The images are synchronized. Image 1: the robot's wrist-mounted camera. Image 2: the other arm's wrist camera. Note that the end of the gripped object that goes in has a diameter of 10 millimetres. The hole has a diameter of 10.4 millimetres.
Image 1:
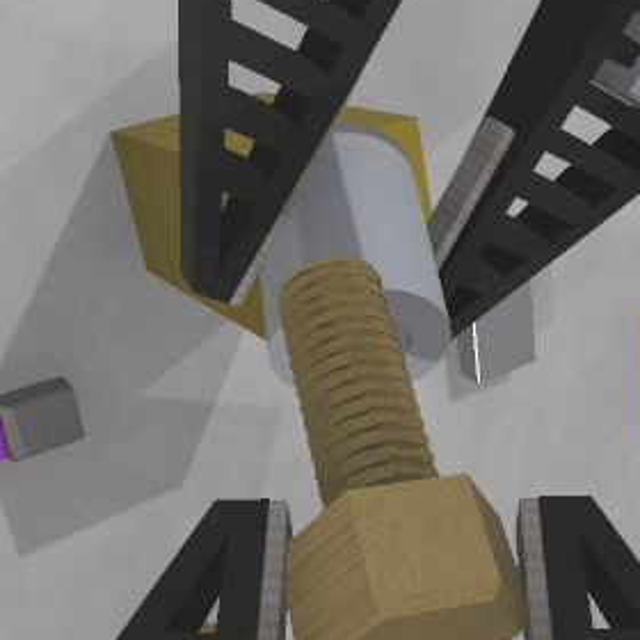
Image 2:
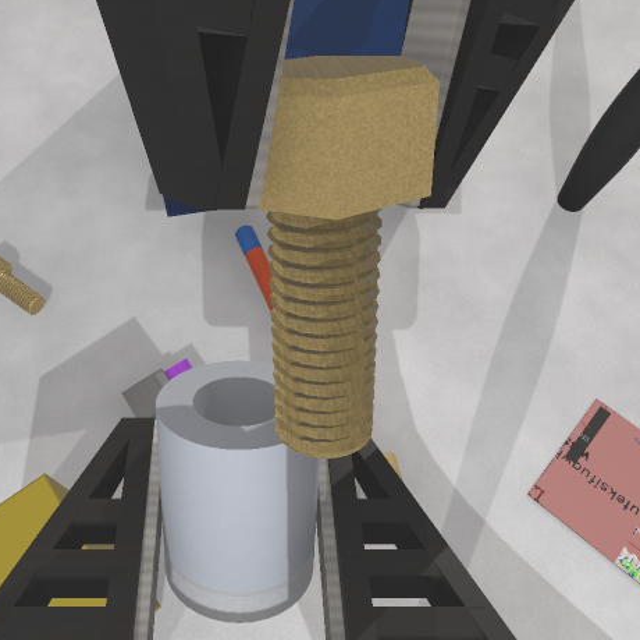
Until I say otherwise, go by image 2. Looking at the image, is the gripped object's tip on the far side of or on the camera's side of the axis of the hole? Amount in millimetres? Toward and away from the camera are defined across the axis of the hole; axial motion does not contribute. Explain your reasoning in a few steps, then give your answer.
Image 2: leading end at (323, 429), hole at (239, 400)
Image 1: leading end at (328, 289), hole at (361, 347)
Let g be the gap along the axis, d the offset away from image 2's camera, and s the offset to the right in image 2
s ≈ 9.0 mm
In image 2 it looks -2.9 mm out along the axis: 0.85 g + 0.52 d - 0.04 s = -2.9
In image 1 it looks -2.0 mm across the axis (right is positive): -0.72 d - 0.69 s = -2.0
Solving: g = 0.6 mm, d = -5.8 mm
So: Camera's side, 5.8 mm

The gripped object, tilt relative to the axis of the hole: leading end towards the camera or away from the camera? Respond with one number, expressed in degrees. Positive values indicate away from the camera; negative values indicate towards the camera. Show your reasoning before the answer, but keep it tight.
If it were straight, the gripped object would be seen about 56° from end-on
It's seen about 53° from end-on
Its tail end leans 56 - 53 = 3° towards the camera, so its leading end points away from the camera
So: 3

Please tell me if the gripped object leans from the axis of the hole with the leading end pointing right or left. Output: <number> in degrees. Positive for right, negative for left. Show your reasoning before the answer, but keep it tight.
Leading end at (323, 429)
30 mm back along its center line: (324, 128)
If it were straight, that would be at (342, 124)
The difference has a component of 19.7 px left
At about 12.26 px/mm, that's 19.7 / 12.26 = 1.6 mm
Its tail end leans asin(1.6 / 30) = 3° that way, so its leading end points right
So: 3
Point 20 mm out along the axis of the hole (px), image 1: (391, 527)
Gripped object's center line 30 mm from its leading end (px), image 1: (406, 589)
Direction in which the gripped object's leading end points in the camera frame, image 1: [-0.25, -0.75, 0.61]
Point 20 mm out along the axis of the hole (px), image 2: (239, 225)
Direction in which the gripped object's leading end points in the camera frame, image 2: [0.06, 0.90, 0.44]
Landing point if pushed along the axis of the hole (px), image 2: (323, 433)
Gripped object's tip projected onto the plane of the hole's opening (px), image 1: (327, 285)

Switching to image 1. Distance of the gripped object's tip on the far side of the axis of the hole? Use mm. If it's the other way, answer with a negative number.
-10.5

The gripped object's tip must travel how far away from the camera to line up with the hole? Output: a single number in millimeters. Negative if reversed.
10.5
